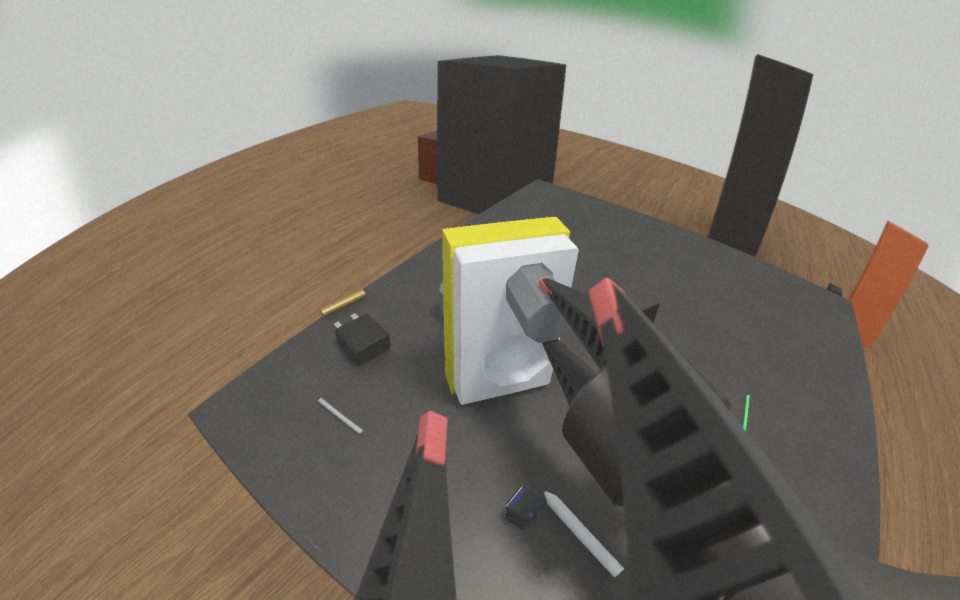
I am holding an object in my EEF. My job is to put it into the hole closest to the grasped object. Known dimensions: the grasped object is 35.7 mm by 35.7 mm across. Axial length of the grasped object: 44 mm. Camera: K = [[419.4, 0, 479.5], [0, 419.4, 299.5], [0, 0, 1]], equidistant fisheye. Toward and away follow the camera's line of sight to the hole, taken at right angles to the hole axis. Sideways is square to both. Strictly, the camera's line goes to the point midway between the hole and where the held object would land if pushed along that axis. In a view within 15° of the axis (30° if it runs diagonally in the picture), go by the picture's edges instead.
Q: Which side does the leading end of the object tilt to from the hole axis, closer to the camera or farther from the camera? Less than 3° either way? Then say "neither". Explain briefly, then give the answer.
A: Leading end at (528, 285)
30 mm back along its center line: (543, 309)
If it were straight, that would be at (544, 310)
The difference has a component of 1.0 px closer to the camera
At about 0.96 px/mm, that's 1.0 / 0.96 = 1.0 mm
Its tail end leans asin(1.0 / 30) = 2° that way, so its leading end points farther from the camera
Answer: neither
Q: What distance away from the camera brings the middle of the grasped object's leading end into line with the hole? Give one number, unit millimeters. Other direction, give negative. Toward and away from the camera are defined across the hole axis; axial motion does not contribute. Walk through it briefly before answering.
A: Leading end at (528, 285), hole at (529, 284)
Gap along the axis ≈ 0.8 mm
Pushed straight in, it lands at (527, 285)
Its miss has a component of 0.8 px closer to the camera
Scale that way ≈ 0.96 px/mm
Offset = 0.8 / 0.96 = 0.8 mm
Answer: 0.8
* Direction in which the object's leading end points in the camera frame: [-0.28, -0.59, 0.76]
